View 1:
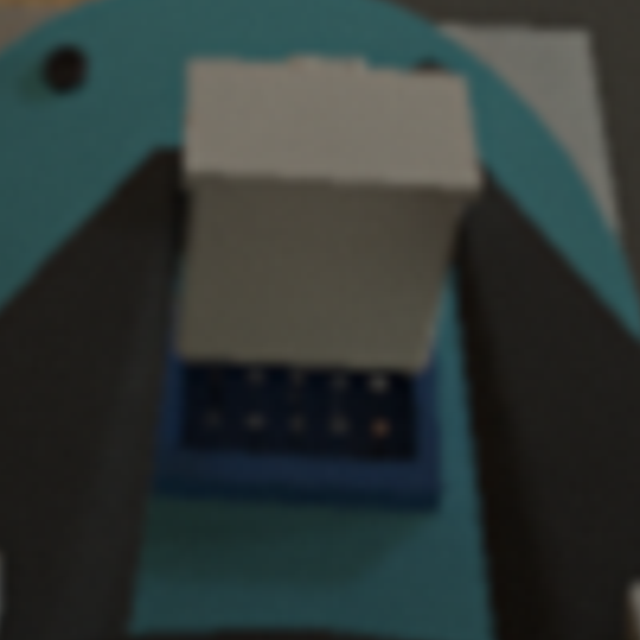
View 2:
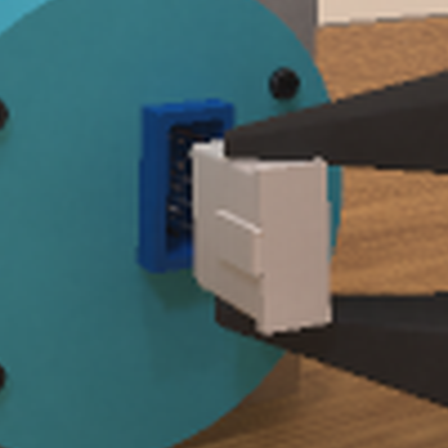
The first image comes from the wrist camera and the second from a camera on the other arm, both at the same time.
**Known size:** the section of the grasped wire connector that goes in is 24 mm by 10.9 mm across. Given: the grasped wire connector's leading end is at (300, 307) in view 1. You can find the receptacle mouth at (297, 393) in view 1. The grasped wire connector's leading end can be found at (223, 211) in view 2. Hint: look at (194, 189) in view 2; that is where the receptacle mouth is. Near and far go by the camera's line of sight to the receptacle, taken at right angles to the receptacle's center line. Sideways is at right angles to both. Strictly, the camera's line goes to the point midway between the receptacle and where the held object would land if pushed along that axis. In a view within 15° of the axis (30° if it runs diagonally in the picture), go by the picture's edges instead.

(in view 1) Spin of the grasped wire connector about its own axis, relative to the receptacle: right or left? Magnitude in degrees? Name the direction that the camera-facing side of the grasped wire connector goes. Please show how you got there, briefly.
Across its leading end, its midline runs from (177, 300) to (422, 314)
Matched to the receptacle, that would run from (177, 296) to (422, 319)
So it's rolled about 2° right
So: 2° right

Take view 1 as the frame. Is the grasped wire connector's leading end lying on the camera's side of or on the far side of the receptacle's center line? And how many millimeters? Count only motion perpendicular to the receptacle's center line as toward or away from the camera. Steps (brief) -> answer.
View 1: leading end at (300, 307), receptacle at (297, 393)
View 2: leading end at (223, 211), receptacle at (194, 189)
Let g be the gap along the axis, d the offset away from view 1's camera, and s the offset to the right in view 1
s ≈ -0.2 mm
In view 1 it looks 7.0 mm out along the axis: 0.36 g + 0.93 d = 7.0
In view 2 it looks 5.9 mm out along the axis: 0.58 g - 0.73 d - 0.35 s = 5.9
Solving: g = 13.1 mm, d = 2.4 mm
So: 2.4 mm to the far side

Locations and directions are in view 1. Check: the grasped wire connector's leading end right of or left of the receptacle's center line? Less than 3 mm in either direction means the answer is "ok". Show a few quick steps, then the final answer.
Leading end at (300, 307), receptacle at (297, 393)
Gap along the axis ≈ 13.0 mm
Pushed straight in, it lands at (296, 366)
Its miss has a component of 2.0 px left
Scale that way ≈ 9.85 px/mm
Offset = 2.0 / 9.85 = 0.2 mm
So: ok

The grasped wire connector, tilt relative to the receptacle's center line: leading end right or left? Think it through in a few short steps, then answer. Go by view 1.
Leading end at (300, 307)
20 mm back along its center line: (321, 173)
If it were straight, that would be at (305, 205)
The difference has a component of 14.3 px right
At about 11.09 px/mm, that's 14.3 / 11.09 = 1.3 mm
Its rear end leans asin(1.3 / 20) = 4° that way, so its leading end points left
So: left

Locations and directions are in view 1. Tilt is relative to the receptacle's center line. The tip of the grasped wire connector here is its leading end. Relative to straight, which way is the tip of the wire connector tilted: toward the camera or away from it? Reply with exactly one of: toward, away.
toward

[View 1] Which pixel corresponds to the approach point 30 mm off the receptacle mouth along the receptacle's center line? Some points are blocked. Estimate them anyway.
(305, 250)

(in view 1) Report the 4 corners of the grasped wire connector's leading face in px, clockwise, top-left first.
(179, 247), (416, 260), (428, 372), (174, 358)

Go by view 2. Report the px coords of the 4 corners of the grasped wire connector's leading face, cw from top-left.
(190, 144), (250, 136), (254, 275), (195, 285)

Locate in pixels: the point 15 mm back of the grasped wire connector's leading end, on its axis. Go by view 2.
(261, 230)

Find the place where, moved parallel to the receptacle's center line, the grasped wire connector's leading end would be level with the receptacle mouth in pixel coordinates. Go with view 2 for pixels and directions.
(182, 191)

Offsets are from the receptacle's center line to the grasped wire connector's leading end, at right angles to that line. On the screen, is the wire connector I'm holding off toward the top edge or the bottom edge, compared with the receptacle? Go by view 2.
bottom

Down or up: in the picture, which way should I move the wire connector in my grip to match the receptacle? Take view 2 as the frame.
up

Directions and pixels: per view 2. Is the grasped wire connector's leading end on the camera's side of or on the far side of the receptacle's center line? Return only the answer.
camera's side
